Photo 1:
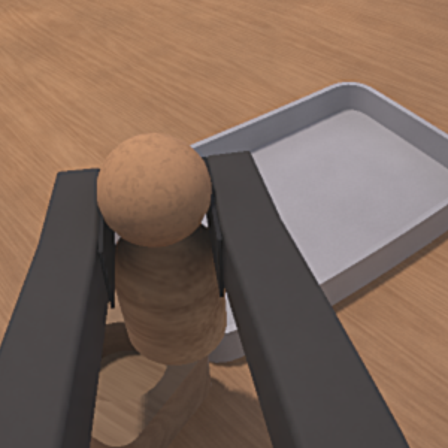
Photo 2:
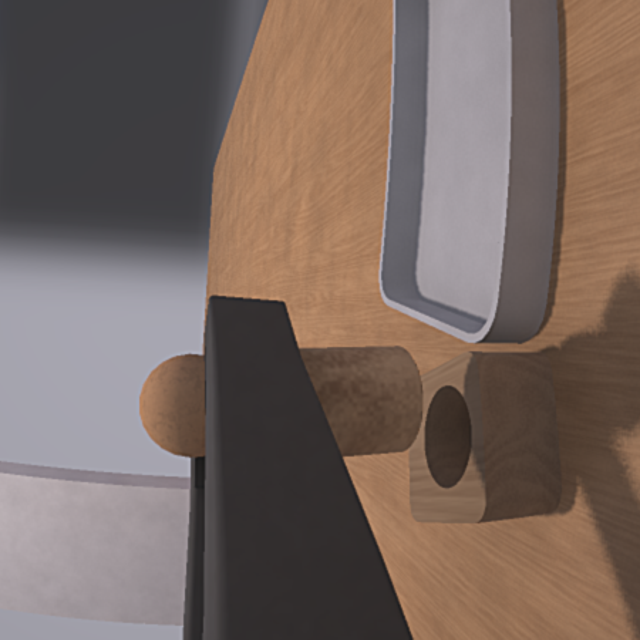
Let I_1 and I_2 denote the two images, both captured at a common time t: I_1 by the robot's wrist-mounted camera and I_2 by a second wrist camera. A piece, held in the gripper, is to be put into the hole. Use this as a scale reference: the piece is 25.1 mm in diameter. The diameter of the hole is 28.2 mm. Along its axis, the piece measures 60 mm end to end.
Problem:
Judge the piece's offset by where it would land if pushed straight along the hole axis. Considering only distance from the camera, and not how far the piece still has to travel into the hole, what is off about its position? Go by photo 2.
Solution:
It is too close to the camera
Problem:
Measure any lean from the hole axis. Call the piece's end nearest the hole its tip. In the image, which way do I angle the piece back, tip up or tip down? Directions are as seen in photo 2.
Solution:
Tip down
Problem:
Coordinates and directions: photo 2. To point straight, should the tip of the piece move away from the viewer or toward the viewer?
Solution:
toward
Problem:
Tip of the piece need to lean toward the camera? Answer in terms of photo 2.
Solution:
Yes
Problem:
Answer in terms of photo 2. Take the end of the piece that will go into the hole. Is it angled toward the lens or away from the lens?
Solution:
Away from the lens
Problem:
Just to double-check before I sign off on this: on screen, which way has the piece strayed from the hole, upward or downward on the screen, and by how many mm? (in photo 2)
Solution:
Upward, 9.8 mm
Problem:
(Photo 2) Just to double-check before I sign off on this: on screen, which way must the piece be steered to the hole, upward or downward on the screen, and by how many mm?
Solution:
Downward, 9.8 mm
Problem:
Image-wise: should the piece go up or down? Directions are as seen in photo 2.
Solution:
Down
